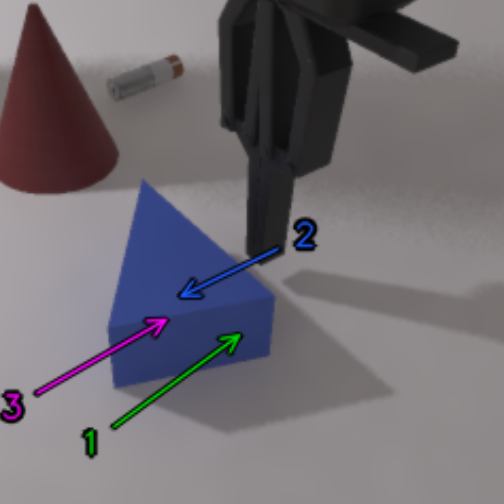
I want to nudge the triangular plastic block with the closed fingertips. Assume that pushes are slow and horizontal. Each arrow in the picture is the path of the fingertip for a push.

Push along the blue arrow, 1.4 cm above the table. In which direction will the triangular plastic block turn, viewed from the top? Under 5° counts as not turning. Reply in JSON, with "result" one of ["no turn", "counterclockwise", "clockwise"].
{"result": "no turn"}

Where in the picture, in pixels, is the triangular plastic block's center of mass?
(174, 292)

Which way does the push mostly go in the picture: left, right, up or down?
left

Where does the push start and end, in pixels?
From (278, 248) to (181, 295)
